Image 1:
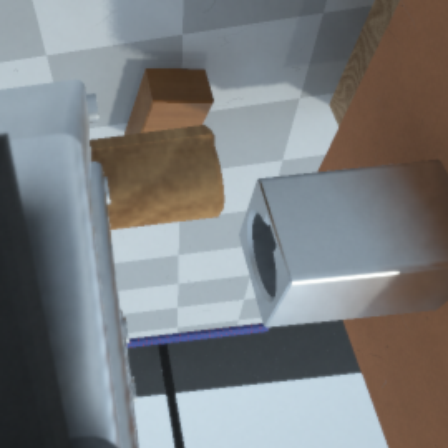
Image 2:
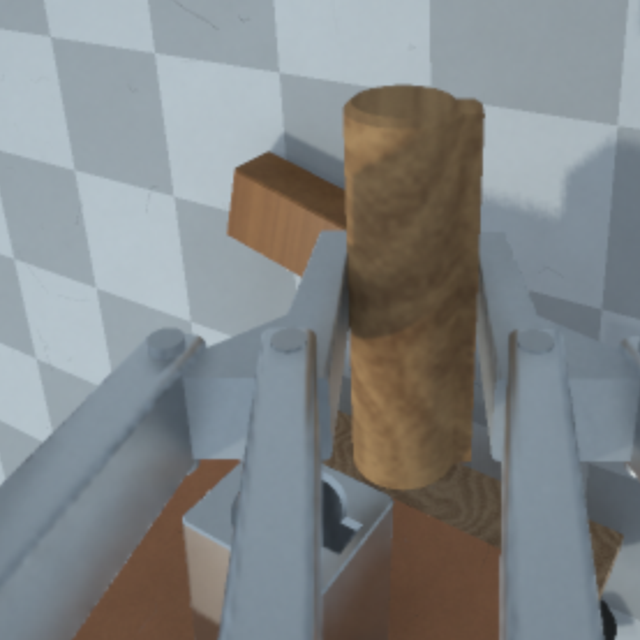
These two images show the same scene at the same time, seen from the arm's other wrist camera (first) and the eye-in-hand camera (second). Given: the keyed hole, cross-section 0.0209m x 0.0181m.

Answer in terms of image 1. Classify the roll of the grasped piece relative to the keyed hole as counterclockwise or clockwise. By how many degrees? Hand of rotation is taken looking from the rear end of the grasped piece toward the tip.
Counterclockwise, 29°
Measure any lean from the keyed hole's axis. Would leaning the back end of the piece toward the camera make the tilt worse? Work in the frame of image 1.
No
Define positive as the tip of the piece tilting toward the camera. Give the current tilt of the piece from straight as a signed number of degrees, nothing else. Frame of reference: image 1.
2
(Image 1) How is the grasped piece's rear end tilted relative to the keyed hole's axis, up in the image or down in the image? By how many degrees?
Down, 1°
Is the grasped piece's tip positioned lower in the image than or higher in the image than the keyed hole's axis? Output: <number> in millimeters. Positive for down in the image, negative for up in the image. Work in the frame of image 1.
-17.7
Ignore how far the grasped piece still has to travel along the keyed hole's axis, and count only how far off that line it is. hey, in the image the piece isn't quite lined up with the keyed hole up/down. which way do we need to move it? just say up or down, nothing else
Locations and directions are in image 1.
down
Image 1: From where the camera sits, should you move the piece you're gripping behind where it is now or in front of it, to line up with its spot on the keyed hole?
Behind
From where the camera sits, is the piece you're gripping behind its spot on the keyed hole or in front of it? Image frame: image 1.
In front
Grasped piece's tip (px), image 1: [215, 175]
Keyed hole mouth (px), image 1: [260, 255]
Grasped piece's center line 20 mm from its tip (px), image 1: [123, 187]
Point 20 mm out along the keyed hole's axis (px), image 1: [170, 264]
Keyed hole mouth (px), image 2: [289, 508]
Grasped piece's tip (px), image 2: [403, 457]
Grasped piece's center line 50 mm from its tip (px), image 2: [403, 191]
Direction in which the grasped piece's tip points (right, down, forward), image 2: [0.00, 0.92, 0.39]
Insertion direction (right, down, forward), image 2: [-0.04, 0.91, 0.40]
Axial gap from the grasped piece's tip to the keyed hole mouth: 8.9 mm
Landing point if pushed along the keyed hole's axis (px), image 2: [401, 496]
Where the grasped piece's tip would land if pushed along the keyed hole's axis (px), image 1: [256, 171]
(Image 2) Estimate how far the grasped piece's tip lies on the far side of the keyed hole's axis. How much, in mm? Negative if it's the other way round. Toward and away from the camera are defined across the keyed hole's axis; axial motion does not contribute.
2.0
